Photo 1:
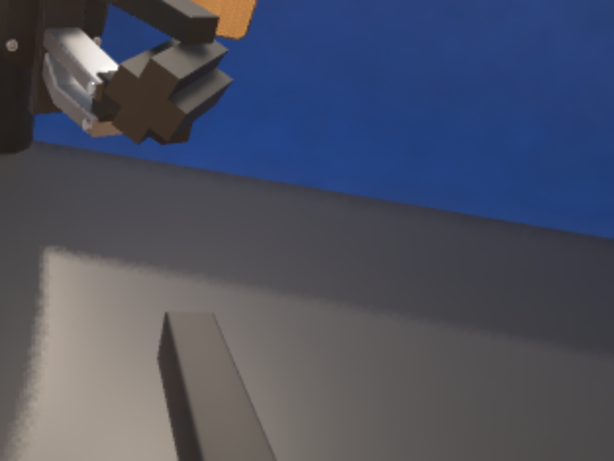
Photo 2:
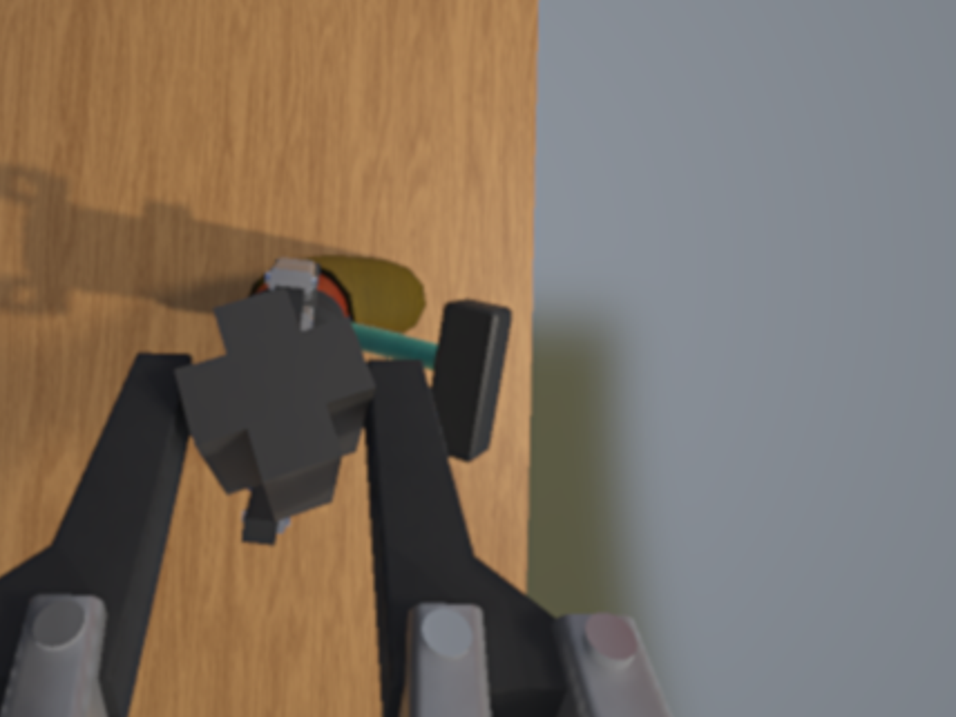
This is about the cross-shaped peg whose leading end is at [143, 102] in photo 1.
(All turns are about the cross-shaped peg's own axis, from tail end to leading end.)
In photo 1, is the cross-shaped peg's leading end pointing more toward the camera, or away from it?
Toward
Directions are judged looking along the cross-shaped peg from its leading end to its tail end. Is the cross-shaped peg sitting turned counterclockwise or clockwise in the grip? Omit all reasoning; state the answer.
Clockwise
